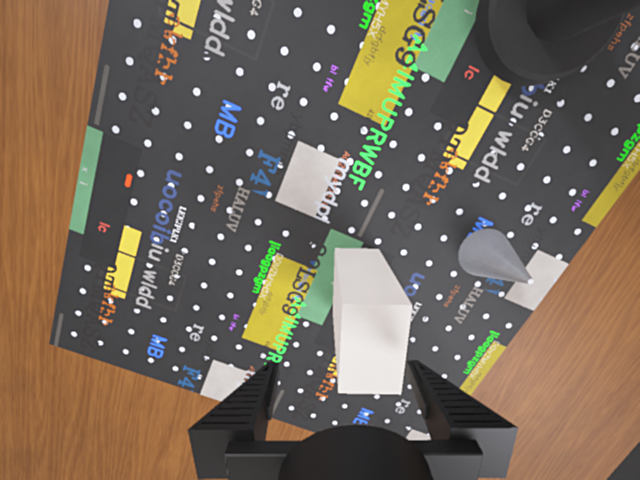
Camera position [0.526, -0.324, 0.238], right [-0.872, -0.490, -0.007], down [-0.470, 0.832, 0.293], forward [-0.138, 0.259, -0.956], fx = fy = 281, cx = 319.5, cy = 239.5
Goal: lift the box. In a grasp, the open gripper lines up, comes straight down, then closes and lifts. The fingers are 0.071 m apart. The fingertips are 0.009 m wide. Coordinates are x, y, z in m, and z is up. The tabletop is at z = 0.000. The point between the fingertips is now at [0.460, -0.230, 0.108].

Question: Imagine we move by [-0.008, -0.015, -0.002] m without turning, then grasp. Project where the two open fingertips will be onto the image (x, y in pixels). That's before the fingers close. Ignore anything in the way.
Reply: [305, 351] and [432, 350]

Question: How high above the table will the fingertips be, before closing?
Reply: 0.106 m

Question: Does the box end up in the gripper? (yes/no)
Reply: no

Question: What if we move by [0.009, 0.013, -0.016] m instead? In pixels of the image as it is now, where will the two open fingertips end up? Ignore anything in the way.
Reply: [260, 358] and [374, 357]

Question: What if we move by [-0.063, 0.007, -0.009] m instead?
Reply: [365, 406] and [478, 405]

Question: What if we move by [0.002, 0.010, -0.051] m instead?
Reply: [281, 327] and [377, 326]

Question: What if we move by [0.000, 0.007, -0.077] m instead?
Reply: [289, 306] and [375, 305]

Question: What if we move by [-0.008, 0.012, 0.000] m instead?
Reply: [282, 388] and [405, 387]

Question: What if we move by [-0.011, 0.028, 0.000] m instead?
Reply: [274, 408] and [394, 407]

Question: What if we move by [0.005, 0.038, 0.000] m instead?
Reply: [243, 410] and [362, 410]

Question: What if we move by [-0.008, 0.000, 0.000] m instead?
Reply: [292, 372] and [417, 371]
